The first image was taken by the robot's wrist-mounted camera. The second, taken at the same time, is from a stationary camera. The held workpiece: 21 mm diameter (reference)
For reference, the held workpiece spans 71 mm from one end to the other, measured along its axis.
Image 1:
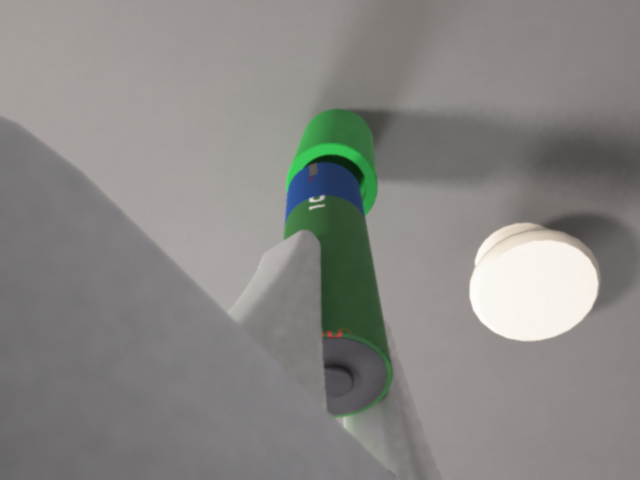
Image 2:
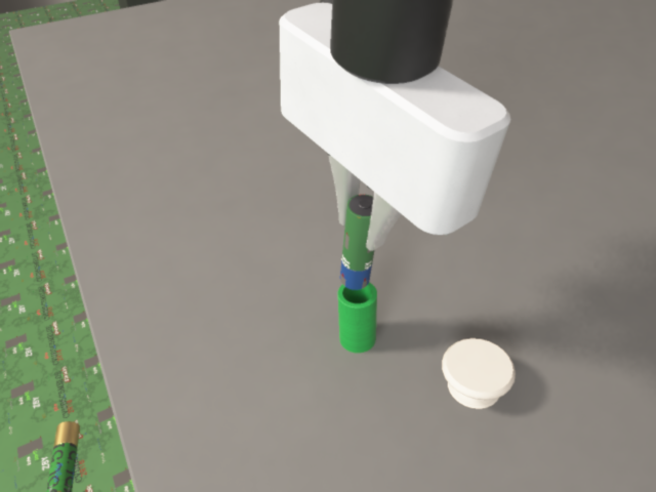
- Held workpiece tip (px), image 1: (323, 195)
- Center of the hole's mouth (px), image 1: (331, 188)
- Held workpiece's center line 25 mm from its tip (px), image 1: (326, 242)
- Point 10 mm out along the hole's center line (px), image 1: (329, 199)
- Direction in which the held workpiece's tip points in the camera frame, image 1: [-0.01, -0.52, 0.85]
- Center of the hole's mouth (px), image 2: (357, 292)
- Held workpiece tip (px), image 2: (354, 278)
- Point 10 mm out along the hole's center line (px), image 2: (357, 282)
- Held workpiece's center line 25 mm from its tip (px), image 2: (357, 254)
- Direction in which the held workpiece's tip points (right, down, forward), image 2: [-0.05, 0.68, 0.73]
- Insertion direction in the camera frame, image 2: [0.04, 0.75, 0.66]
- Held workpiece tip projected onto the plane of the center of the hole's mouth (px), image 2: (354, 290)
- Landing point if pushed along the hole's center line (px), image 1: (326, 181)
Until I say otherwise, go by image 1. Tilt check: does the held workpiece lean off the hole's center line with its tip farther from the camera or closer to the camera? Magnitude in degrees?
6 degrees closer
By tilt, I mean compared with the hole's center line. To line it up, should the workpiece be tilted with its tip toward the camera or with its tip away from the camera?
Tilt it 6° with its tip away from the camera.
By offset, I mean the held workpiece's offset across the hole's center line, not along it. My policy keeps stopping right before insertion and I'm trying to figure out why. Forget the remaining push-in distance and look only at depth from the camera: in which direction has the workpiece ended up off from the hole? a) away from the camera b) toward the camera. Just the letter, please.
b
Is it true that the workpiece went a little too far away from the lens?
No
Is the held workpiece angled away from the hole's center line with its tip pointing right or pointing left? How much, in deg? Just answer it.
5 degrees left
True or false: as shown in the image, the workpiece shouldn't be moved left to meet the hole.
True
